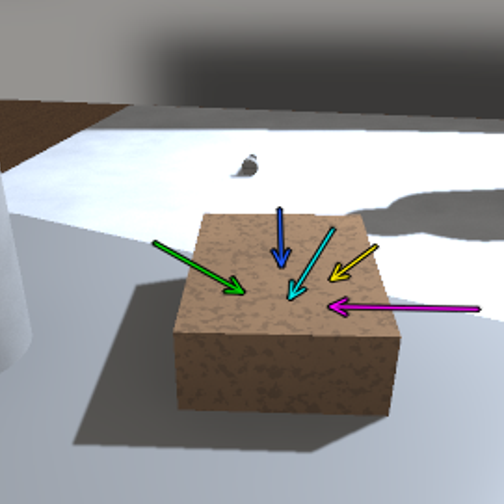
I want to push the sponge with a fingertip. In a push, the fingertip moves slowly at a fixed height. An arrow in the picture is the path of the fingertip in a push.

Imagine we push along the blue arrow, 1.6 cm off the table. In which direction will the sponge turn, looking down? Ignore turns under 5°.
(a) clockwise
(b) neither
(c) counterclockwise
b
